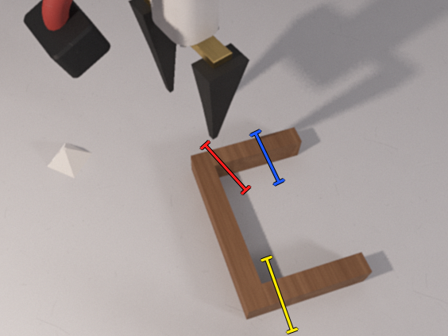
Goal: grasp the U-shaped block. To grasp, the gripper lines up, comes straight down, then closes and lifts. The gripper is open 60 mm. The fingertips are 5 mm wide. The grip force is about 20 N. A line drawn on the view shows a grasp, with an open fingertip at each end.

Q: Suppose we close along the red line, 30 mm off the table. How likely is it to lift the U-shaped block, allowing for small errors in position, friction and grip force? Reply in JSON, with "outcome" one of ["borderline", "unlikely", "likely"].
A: {"outcome": "unlikely"}
